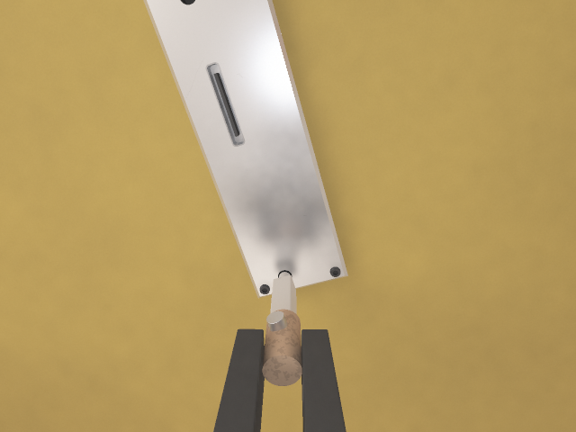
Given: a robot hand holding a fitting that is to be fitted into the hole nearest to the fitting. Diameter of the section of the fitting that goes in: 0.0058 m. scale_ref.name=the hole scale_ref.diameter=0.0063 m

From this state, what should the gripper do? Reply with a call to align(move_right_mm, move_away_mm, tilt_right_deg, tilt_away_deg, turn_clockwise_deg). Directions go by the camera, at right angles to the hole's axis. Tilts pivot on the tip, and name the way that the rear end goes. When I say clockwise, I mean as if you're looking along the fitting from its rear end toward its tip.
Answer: align(0.0, -0.2, 0, 0, 0)
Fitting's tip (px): (284, 276)
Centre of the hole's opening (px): (284, 276)
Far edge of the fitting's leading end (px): (284, 281)
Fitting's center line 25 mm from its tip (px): (284, 307)
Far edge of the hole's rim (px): (284, 281)
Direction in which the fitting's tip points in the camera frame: [0.02, -0.36, 0.93]
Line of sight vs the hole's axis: 31°
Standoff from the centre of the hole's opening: 0.2 mm
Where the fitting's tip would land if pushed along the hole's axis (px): (284, 276)
